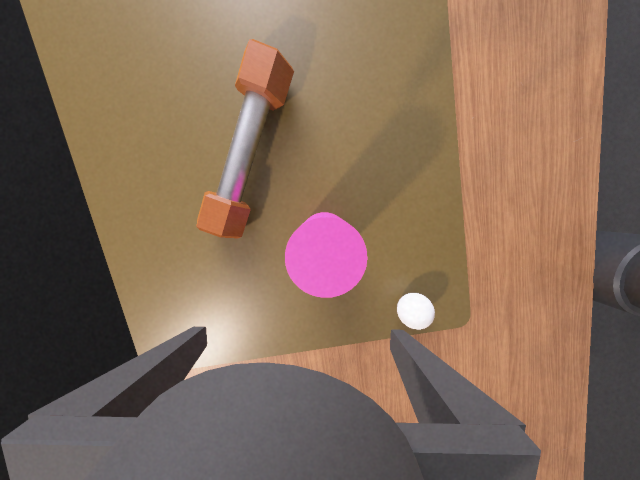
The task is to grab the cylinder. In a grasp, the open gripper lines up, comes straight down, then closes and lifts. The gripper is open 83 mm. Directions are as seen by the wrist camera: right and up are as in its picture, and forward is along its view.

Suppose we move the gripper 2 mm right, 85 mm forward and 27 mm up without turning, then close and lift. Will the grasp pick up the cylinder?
Yes
